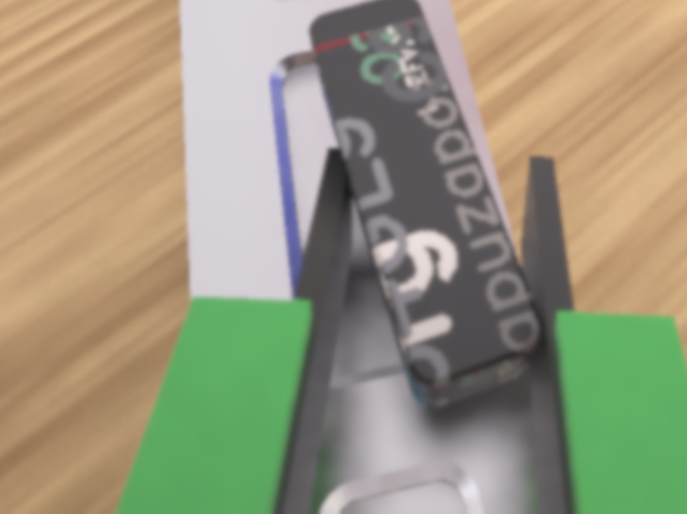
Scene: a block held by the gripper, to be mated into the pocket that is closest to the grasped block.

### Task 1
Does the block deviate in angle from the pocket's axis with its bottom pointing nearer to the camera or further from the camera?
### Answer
Further
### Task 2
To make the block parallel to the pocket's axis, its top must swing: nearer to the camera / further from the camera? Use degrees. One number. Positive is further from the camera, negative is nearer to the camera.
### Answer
+5
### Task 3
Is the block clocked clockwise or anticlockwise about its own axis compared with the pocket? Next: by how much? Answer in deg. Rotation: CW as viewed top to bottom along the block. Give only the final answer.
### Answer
Anticlockwise, 7 degrees
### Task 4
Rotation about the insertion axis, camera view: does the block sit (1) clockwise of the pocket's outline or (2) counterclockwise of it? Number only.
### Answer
2
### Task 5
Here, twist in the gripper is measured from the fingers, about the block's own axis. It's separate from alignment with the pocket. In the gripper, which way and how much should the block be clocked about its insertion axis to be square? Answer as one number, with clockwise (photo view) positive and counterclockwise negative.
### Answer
21°
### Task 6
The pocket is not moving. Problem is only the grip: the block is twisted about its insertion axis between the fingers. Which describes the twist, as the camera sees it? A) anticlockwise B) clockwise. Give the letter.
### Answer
A
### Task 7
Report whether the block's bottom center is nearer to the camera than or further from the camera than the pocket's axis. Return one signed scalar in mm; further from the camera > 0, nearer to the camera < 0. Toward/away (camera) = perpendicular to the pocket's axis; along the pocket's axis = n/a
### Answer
-7.7
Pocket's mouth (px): [349, 193]
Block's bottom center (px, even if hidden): [416, 216]
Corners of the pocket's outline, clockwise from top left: [278, 64], [376, 48], [436, 352], [314, 378]
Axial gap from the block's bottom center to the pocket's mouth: 4.6 mm
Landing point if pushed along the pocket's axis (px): [417, 227]
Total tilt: 5 degrees
